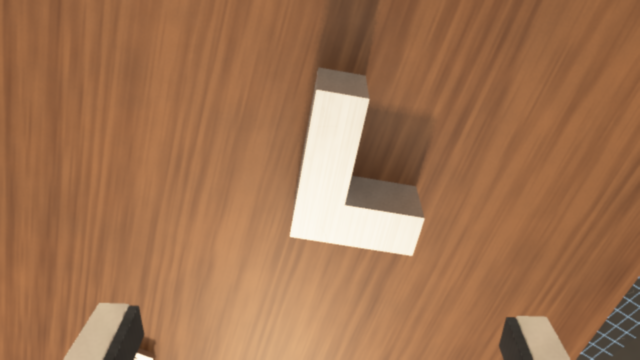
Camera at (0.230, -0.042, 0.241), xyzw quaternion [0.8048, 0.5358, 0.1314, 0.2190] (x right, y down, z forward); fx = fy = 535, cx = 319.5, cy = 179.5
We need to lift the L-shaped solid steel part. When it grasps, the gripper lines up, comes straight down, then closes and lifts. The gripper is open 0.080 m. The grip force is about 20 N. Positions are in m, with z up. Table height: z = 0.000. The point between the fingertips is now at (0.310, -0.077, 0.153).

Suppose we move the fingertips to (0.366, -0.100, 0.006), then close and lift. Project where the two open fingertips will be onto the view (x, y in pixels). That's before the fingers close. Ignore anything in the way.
(251, 202) and (406, 206)

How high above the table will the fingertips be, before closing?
0.006 m

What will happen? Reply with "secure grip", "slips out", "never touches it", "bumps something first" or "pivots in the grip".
bumps something first
